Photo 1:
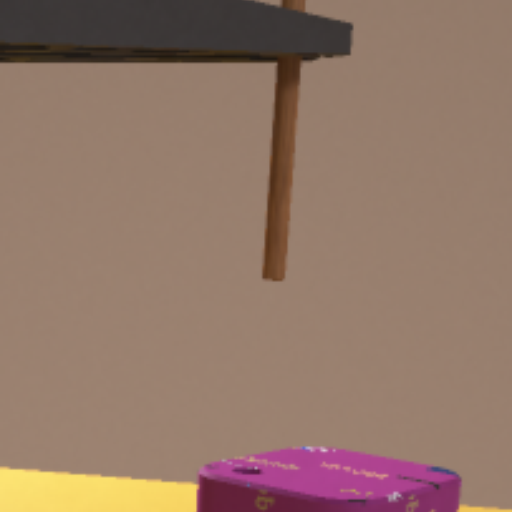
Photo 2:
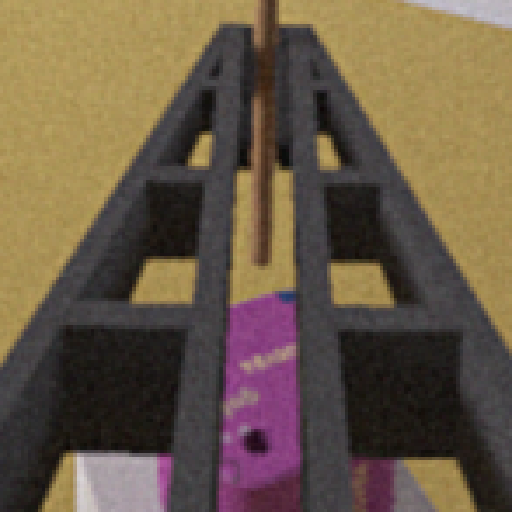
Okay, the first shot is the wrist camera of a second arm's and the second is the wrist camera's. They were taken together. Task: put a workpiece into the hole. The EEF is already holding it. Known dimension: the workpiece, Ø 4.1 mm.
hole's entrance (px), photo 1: (247,471)
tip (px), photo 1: (273,279)
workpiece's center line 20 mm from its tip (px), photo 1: (281,161)
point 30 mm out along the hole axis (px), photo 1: (258,305)
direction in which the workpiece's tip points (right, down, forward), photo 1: [-0.04, 0.95, 0.30]
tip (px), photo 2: (260,261)
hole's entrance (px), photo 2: (257,441)
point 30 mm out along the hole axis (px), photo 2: (259,294)
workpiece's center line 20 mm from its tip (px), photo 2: (263,158)
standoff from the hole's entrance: 34.6 mm
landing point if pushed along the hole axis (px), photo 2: (258,430)
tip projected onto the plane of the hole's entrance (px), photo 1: (260,470)
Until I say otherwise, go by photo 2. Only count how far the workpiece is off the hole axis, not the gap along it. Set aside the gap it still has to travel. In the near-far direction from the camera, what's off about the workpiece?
It's too far from the camera.
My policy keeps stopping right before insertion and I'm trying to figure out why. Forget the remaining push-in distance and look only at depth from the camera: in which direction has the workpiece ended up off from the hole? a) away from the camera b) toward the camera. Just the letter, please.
a
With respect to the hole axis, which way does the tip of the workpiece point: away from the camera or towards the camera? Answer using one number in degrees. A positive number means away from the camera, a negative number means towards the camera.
0
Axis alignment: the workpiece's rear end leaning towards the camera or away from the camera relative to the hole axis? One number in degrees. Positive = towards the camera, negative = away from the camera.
0
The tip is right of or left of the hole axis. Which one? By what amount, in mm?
0.0 mm
